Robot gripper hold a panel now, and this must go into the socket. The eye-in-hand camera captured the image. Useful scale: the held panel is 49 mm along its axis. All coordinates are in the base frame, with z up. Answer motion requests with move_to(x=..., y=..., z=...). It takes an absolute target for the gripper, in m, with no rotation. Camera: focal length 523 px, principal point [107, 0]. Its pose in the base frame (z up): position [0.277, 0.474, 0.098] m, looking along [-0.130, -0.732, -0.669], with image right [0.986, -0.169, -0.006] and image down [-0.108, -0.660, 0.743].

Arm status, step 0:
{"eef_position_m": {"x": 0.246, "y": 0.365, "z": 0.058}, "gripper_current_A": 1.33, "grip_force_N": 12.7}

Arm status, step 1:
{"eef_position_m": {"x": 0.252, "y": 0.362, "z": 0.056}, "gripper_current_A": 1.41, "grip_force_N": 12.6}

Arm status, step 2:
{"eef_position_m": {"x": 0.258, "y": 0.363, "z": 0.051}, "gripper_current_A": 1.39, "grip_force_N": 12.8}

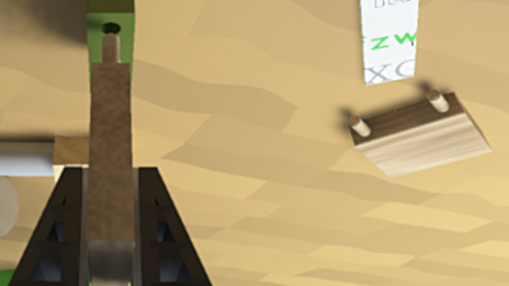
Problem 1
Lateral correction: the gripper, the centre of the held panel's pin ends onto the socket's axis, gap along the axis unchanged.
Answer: move_to(x=0.258, y=0.363, z=0.051)

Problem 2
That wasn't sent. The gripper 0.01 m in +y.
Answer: move_to(x=0.258, y=0.373, z=0.051)

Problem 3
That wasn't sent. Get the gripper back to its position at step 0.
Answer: move_to(x=0.246, y=0.365, z=0.058)
